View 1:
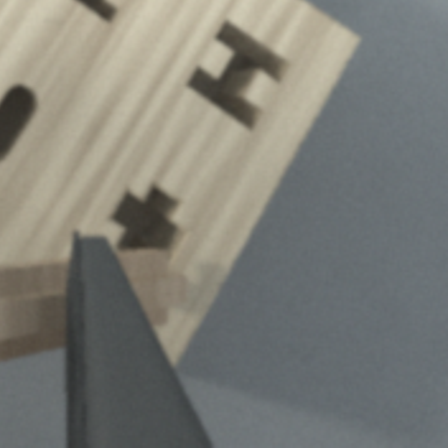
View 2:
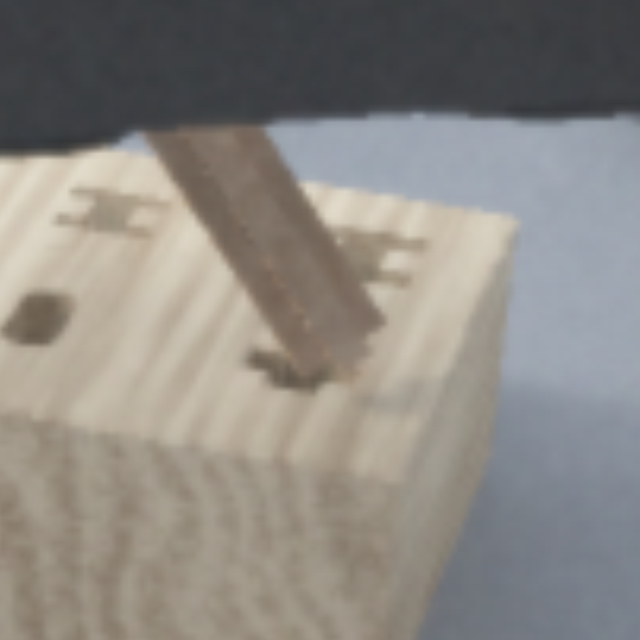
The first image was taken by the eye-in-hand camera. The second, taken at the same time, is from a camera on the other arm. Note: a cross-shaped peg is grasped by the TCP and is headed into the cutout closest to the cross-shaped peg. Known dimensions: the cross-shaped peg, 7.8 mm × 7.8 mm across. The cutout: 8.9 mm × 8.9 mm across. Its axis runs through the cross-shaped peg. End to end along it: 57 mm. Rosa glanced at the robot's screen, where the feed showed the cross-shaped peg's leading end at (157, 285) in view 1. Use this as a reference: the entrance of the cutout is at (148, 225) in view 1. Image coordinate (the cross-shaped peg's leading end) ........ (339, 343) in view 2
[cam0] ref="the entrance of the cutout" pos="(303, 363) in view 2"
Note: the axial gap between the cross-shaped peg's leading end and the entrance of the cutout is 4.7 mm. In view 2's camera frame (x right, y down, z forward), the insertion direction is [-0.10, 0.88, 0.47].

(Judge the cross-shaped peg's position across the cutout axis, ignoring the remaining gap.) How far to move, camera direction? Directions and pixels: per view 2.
5.4 mm away from the camera.
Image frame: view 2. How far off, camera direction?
5.4 mm too close to the camera.
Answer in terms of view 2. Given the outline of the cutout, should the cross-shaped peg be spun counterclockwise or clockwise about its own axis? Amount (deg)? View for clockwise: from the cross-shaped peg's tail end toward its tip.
Clockwise, 33°
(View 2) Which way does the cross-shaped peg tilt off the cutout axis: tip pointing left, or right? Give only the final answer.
Right
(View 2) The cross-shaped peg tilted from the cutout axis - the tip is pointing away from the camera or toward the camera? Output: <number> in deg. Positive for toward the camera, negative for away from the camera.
-11
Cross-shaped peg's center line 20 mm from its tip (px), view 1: (74, 299)
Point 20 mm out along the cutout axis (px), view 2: (324, 133)
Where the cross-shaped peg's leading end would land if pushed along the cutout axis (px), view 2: (334, 397)
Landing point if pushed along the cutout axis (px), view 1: (151, 279)
